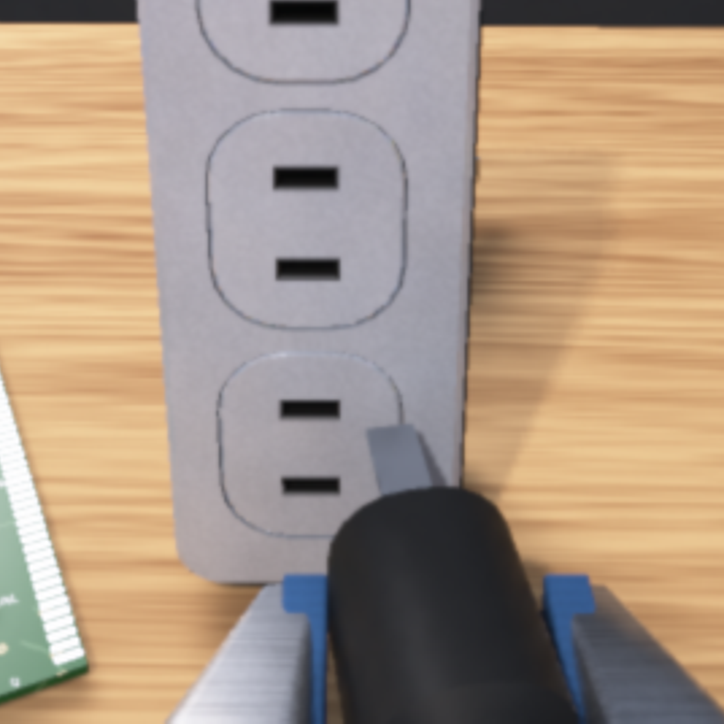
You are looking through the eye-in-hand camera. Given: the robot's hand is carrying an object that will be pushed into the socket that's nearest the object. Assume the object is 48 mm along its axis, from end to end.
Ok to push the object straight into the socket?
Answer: Not yet. Swing the object's tail end 9 degrees left and 2 degrees toward the camera, pivoting on its tip. Move the object 10.5 mm left and 0.7 mm toward the camera. Then slide it straight in.
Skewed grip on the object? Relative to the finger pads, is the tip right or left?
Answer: Left
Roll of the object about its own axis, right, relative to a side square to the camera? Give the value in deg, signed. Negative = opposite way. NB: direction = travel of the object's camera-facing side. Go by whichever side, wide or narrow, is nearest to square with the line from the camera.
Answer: +12
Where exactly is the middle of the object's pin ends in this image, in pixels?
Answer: (388, 466)
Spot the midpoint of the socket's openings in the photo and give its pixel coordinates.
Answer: (310, 448)
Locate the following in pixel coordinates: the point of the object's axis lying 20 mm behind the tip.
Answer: (418, 583)
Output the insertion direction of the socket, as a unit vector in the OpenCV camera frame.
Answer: [0.00, -0.36, 0.93]
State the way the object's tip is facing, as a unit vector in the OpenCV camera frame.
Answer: [-0.15, -0.39, 0.91]
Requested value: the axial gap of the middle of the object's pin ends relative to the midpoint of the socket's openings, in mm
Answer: 2.6
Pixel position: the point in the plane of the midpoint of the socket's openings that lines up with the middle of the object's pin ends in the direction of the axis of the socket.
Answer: (388, 453)
